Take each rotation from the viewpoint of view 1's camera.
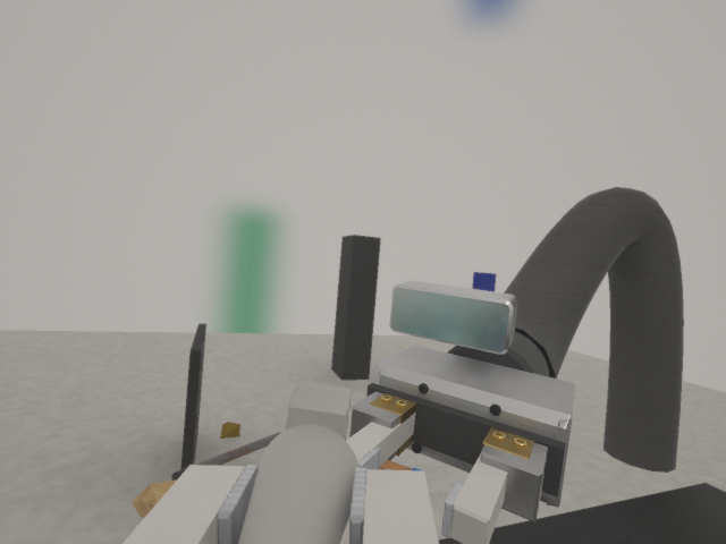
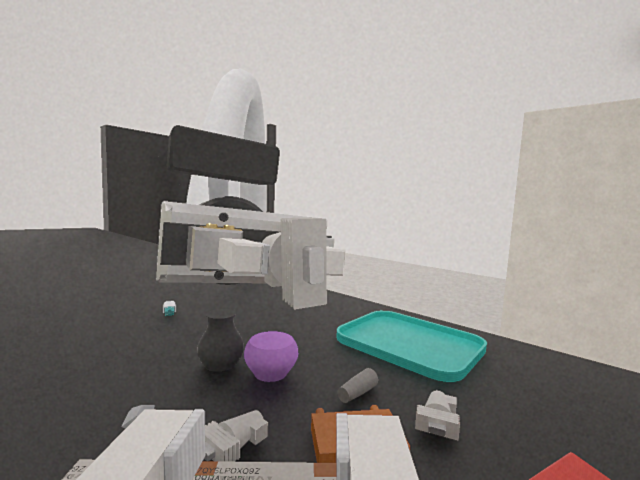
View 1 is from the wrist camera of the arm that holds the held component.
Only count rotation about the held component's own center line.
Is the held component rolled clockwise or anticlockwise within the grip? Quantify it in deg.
Clockwise, 7°
